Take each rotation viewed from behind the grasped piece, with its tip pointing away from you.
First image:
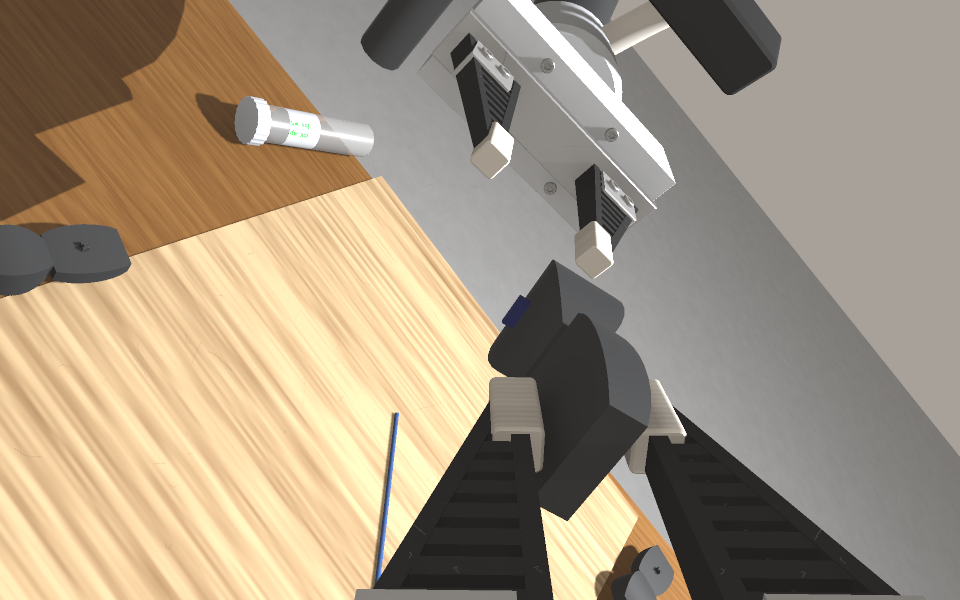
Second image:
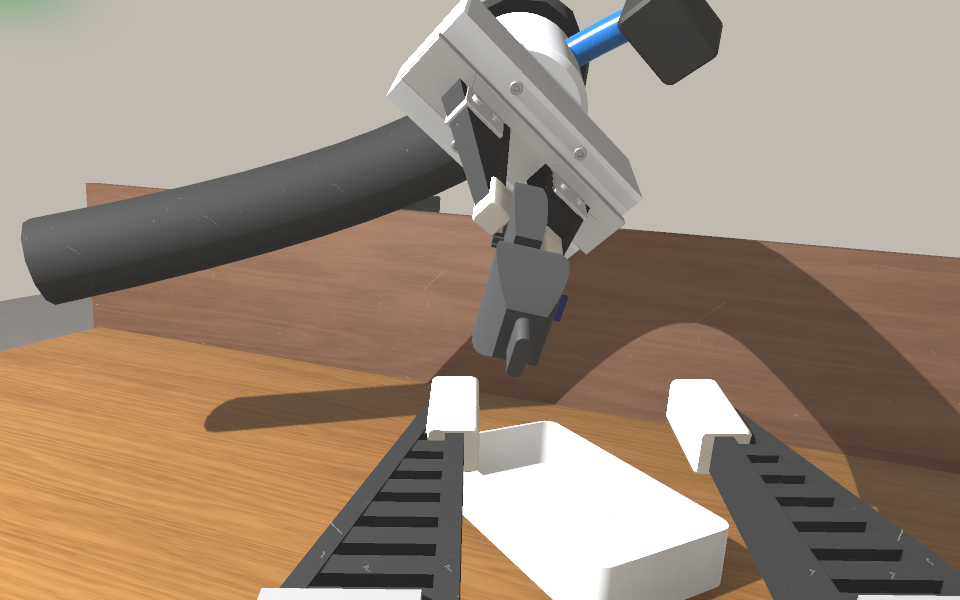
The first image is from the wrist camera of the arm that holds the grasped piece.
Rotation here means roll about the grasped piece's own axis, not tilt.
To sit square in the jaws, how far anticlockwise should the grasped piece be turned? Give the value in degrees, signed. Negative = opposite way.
32
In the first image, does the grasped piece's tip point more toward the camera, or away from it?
Away
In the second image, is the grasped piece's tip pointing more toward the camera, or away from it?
Toward
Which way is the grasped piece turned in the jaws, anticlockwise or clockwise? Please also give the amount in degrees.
Clockwise, 32 degrees
